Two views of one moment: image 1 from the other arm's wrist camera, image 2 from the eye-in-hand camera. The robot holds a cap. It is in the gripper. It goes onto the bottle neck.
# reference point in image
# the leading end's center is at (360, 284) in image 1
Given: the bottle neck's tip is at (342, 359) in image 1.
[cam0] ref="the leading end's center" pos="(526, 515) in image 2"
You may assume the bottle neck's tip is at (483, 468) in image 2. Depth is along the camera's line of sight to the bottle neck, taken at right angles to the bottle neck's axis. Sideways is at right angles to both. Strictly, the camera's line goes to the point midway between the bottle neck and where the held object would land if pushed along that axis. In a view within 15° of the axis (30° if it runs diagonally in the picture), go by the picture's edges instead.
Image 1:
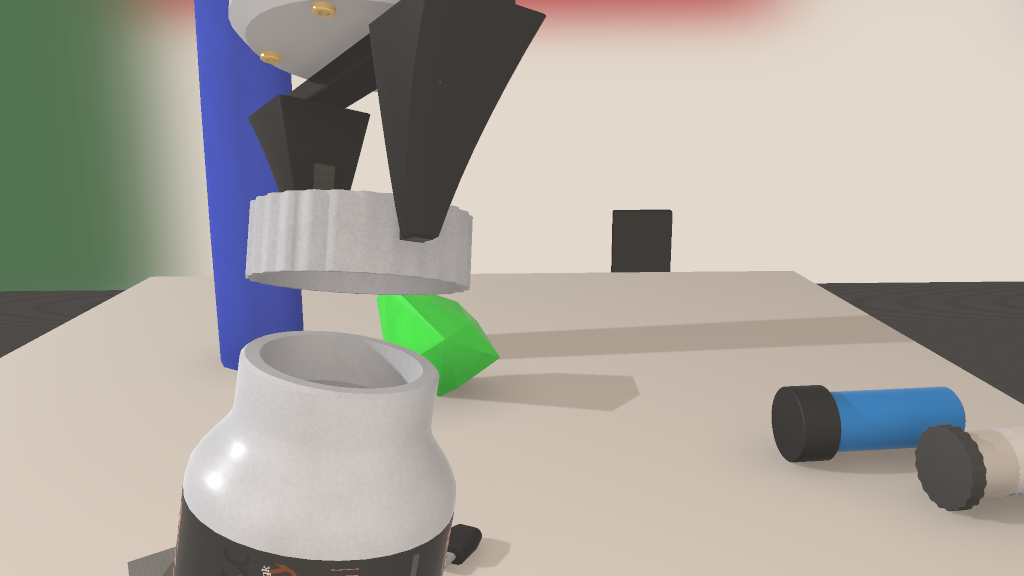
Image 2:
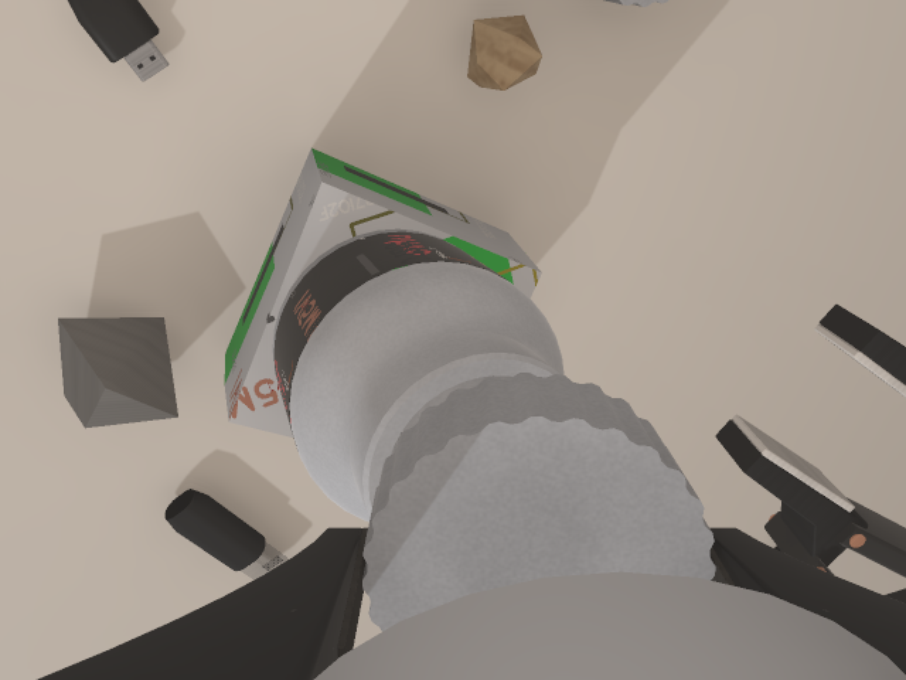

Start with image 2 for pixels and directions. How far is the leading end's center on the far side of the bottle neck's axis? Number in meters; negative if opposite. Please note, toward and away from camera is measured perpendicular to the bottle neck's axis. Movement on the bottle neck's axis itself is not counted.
-0.0009
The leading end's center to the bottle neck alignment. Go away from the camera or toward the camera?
Away
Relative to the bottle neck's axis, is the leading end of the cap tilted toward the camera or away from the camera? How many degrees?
13° away
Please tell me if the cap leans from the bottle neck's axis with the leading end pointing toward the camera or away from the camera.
Away
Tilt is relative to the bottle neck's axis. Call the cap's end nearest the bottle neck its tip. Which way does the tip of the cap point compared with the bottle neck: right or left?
Right
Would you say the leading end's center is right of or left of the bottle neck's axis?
Right
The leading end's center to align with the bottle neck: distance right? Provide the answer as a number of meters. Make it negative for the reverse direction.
-0.0012
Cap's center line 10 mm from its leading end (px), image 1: (362, 241)
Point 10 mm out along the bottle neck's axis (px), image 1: (348, 318)
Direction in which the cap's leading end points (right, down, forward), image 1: [-0.03, 0.99, -0.10]
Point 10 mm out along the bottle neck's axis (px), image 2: (503, 495)
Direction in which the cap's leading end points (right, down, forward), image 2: [0.00, -0.31, 0.95]
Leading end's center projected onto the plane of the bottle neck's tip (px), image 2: (485, 461)
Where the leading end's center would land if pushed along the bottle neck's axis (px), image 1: (349, 360)
